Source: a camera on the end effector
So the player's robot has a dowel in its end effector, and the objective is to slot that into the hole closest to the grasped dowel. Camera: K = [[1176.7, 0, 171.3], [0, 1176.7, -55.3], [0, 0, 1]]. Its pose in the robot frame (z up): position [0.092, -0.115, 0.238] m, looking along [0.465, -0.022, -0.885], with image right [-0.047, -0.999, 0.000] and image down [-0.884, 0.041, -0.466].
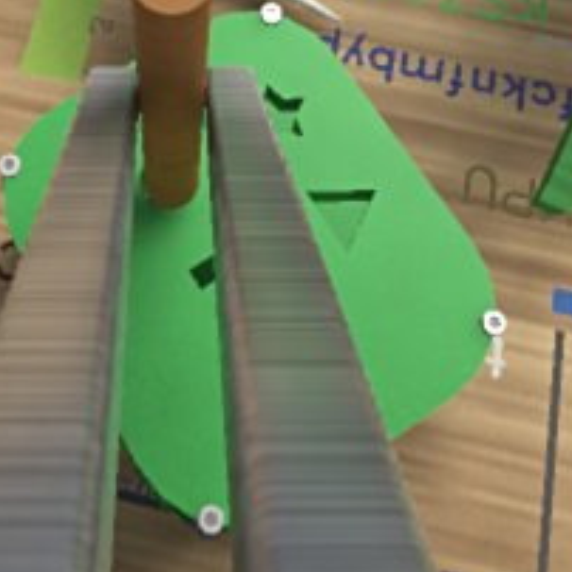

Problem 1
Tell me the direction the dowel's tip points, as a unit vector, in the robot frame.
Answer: [0.00, 0.00, -1.00]

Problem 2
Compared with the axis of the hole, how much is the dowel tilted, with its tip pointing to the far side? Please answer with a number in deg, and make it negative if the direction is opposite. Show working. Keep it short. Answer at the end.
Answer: Tip at (171, 182)
50 mm back along its center line: (171, 73)
If it were straight, that would be at (171, 73)
The difference has a component of 0.0 px to the near side
At about 7.06 px/mm, that's 0.0 / 7.06 = 0.0 mm
Its back end leans asin(0.0 / 50) = 0° that way
=> 0

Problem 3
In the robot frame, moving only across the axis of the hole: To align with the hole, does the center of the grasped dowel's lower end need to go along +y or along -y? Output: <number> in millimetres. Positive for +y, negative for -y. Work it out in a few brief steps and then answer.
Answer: Move right ≈ -0.3 mm, along [-0.04, -1.00, 0.00]
Move to the far side ≈ 0.8 mm, along [1.00, -0.04, 0.00]
y: -0.3 × -1.0 + 0.8 × -0.04 = 0.3 mm
=> 0.3

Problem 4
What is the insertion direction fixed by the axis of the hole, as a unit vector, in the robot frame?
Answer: [0.00, 0.00, -1.00]

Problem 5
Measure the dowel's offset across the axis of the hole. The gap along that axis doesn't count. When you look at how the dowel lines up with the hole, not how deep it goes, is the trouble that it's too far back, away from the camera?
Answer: No

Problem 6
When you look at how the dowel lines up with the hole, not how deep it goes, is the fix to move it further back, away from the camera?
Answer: Yes

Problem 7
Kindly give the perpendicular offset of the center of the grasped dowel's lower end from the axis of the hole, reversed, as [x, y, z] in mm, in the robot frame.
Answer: [0.8, 0.3, 0.0]
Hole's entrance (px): (169, 179)
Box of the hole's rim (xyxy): [140, 150, 199, 208]
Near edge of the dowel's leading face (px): (171, 209)
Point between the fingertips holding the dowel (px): (171, 82)
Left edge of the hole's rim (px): (140, 179)
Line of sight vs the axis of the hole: 17°
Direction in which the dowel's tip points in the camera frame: [0.00, 0.47, 0.88]
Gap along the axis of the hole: 1.1 mm
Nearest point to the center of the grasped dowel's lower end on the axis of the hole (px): (169, 177)
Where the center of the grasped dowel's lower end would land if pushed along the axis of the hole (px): (171, 184)
